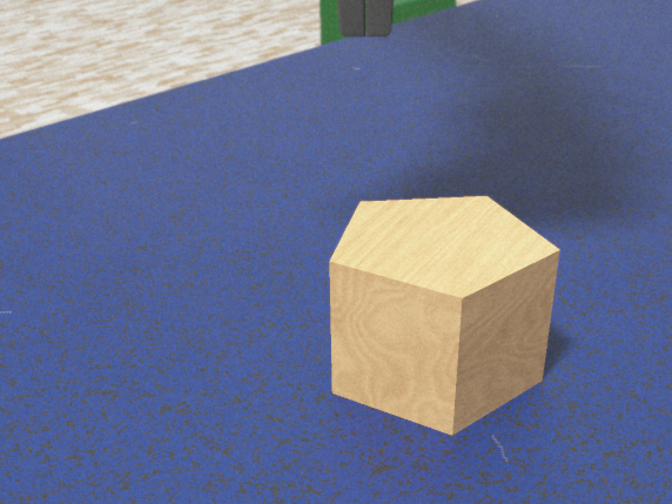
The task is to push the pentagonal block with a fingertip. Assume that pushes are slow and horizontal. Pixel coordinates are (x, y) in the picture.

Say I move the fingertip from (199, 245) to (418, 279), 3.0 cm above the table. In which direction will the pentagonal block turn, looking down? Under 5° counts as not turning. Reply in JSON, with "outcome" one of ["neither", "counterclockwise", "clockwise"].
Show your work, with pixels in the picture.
In the picture, it goes mostly right.
The center of mass is at (435, 305). Projected to the push's height, it's at (436, 281).
The push's line passes through the center of mass.
Pushing right, through the center of mass, slides it with almost no turn.
Answer: {"outcome": "neither"}
